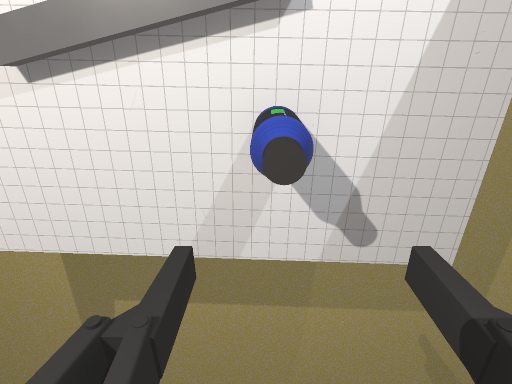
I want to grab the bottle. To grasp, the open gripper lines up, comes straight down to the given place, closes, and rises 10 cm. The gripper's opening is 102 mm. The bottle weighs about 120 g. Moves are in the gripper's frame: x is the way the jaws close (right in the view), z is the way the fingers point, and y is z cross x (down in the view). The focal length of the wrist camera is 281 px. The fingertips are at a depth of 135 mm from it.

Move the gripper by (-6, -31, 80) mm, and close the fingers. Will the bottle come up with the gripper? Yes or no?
Yes

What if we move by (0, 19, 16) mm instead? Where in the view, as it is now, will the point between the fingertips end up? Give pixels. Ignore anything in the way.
(295, 274)

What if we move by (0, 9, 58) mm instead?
(289, 220)
